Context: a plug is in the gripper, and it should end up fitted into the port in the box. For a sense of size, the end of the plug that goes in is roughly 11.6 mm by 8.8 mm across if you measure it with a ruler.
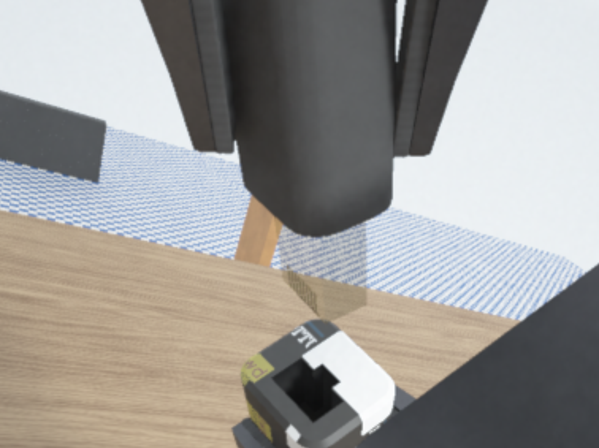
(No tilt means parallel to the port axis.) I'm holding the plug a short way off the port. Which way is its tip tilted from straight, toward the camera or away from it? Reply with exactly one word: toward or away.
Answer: toward

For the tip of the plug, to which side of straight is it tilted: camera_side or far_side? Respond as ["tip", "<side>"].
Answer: ["tip", "camera_side"]

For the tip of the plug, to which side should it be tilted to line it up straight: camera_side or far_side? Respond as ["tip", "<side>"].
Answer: ["tip", "far_side"]

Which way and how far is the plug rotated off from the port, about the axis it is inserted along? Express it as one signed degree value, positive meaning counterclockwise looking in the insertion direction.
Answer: -8°

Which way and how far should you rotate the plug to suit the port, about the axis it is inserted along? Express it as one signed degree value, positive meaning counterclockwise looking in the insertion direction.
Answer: +8°

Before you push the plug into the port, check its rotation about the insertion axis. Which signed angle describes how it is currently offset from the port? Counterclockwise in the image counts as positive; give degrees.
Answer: -8°

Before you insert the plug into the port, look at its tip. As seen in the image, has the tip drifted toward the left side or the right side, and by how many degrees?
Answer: The right side, 3 degrees

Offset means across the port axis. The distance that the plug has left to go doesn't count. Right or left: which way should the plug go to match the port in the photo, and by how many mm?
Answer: Left, 3.1 mm

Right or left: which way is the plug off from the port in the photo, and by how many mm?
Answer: Right, 3.1 mm
